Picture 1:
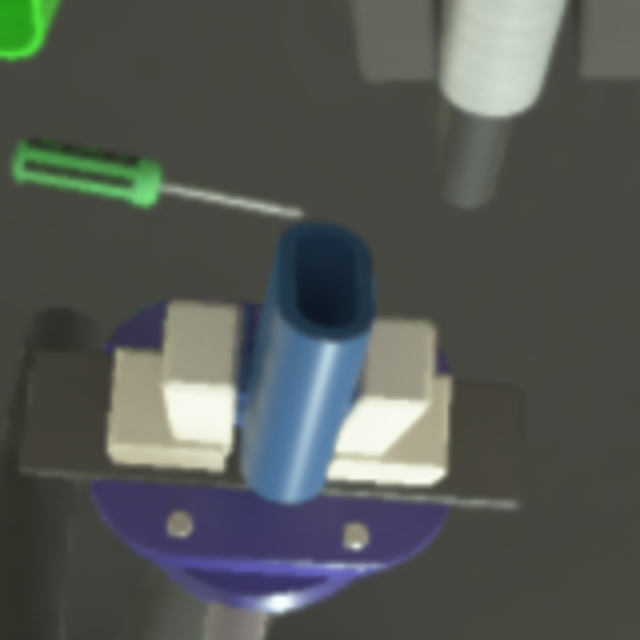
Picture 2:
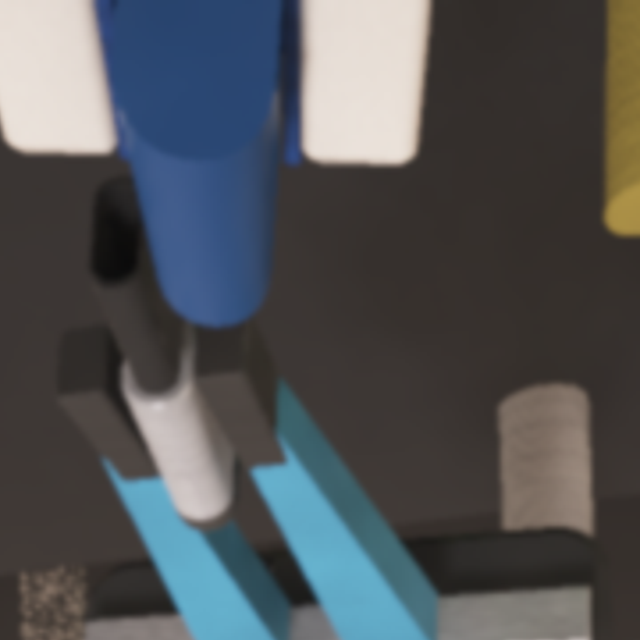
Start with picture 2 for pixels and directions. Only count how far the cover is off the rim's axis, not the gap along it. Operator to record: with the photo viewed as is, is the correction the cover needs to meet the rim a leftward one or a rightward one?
Leftward
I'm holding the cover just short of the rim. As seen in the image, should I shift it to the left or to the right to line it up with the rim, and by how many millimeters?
To the left, 12 mm
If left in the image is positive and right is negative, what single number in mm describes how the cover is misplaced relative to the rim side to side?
-12 mm
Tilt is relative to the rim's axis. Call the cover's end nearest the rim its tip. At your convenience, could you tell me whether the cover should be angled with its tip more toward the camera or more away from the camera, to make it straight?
Toward
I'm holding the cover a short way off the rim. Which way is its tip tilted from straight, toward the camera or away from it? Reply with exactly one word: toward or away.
away
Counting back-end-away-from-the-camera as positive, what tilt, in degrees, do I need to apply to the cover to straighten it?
20 degrees
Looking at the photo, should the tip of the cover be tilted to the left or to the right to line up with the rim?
To the right.
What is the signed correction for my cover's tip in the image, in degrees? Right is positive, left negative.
3°
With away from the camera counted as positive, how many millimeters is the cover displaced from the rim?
-16 mm
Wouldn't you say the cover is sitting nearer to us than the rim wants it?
Yes
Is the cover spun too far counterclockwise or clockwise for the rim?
Clockwise
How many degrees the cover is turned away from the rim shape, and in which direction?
3° clockwise
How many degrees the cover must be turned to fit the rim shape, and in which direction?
3° counterclockwise
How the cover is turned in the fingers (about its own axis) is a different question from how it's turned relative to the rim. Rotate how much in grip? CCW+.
+3°
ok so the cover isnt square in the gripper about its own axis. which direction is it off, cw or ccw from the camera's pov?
cw
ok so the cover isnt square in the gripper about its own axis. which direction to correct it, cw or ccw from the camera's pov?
ccw
